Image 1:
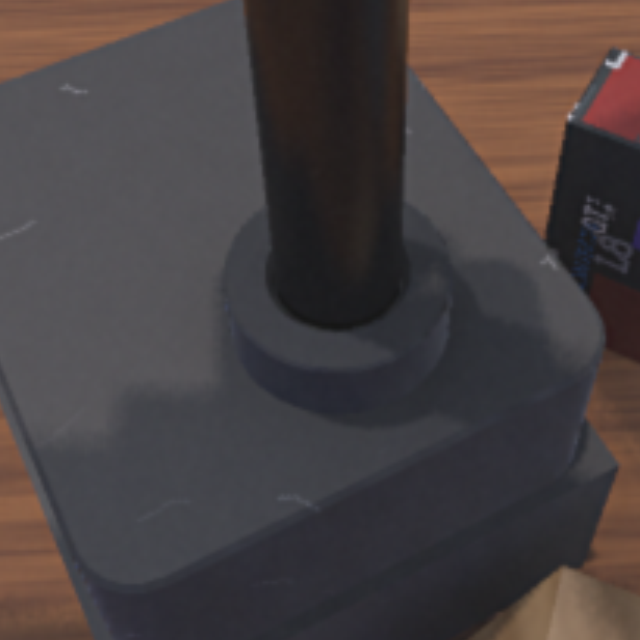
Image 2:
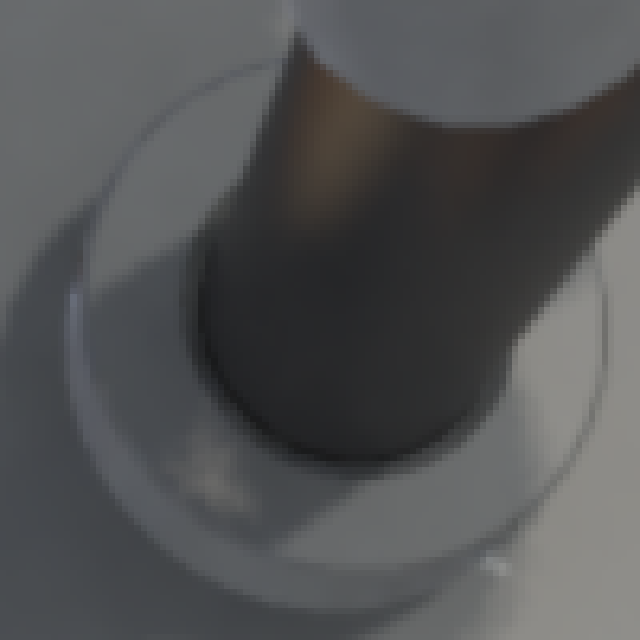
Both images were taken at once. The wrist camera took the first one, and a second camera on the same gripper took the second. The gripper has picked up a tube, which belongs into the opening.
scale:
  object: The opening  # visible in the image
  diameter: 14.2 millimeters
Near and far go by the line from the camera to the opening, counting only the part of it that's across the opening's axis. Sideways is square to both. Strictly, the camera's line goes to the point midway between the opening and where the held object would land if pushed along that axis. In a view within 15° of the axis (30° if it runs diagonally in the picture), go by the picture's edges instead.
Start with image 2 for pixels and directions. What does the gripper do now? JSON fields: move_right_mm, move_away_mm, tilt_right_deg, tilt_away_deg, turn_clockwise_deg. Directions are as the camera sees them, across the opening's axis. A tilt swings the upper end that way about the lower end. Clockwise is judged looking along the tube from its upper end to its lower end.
{"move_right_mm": 0.0, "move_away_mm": 0.0, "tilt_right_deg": 0, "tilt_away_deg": 0, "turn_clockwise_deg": 0}
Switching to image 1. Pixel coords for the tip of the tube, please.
[337, 269]
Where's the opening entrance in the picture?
[337, 270]
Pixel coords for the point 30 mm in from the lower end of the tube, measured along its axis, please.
[330, 83]
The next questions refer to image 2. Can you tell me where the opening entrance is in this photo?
[351, 313]
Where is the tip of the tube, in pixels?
[352, 312]
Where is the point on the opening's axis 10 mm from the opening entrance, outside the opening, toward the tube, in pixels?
[385, 254]
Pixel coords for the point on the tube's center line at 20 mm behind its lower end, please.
[423, 185]
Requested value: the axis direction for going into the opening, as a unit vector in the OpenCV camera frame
[-0.30, 0.06, 0.95]
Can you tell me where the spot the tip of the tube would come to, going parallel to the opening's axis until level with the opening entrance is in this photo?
[352, 313]
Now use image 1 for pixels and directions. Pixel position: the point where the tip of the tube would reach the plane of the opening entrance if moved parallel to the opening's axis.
[337, 270]
